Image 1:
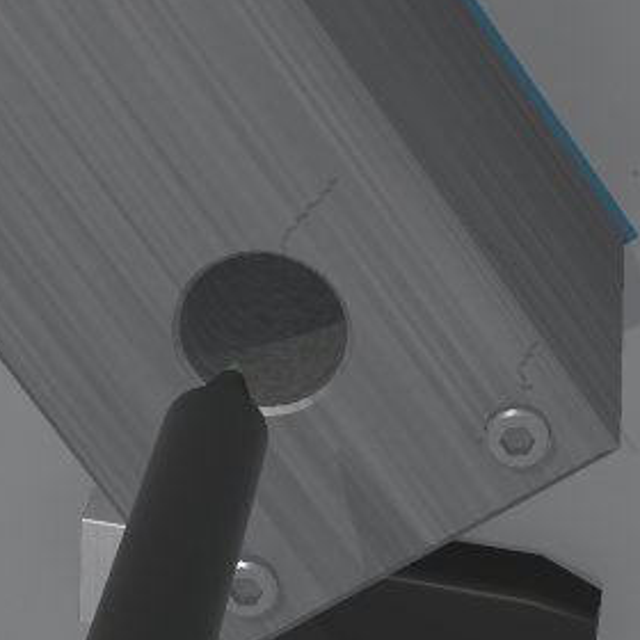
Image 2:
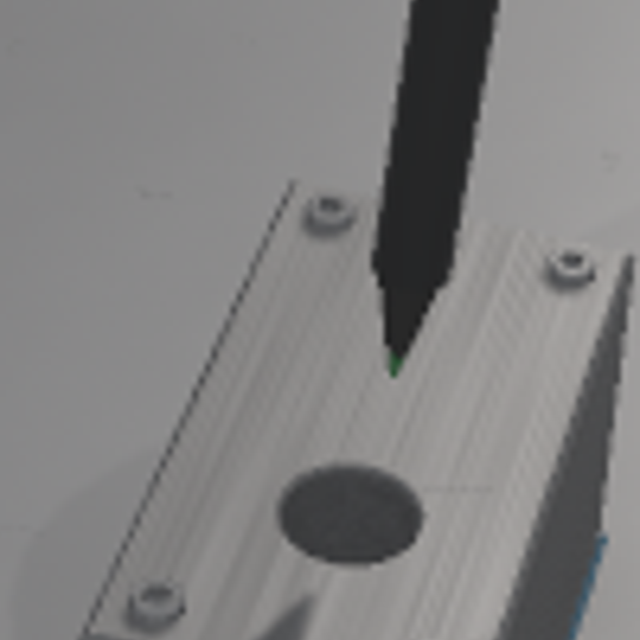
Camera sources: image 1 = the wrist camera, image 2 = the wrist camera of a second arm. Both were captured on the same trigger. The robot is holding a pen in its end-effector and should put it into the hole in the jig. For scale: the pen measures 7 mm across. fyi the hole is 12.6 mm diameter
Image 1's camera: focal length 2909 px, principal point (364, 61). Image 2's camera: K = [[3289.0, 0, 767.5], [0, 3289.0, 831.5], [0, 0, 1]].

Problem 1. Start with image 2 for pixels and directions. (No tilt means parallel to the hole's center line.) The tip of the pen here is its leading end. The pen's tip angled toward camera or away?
toward
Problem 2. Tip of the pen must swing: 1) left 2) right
2
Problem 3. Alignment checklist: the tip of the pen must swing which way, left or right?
right
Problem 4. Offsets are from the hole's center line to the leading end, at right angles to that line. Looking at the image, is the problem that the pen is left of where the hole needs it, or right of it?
It's right of it.
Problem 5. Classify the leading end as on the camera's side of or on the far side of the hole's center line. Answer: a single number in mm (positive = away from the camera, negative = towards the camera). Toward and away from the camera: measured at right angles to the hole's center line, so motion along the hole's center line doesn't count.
+3.0
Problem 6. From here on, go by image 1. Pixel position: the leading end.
(235, 367)
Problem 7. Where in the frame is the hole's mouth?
(262, 333)
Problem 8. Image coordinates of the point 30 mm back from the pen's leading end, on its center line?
(179, 553)
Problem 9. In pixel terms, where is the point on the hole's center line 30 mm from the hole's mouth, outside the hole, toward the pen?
(204, 537)
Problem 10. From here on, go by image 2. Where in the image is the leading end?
(393, 376)
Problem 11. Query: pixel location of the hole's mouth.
(350, 513)
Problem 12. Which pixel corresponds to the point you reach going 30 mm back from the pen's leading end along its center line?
(439, 94)
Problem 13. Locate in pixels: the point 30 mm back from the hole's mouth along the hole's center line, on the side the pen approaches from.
(362, 257)
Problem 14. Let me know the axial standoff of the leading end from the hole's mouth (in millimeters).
14.4 mm
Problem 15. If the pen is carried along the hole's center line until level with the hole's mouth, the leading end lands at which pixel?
(386, 493)
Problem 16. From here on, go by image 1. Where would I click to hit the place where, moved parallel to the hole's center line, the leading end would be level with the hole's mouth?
(261, 280)
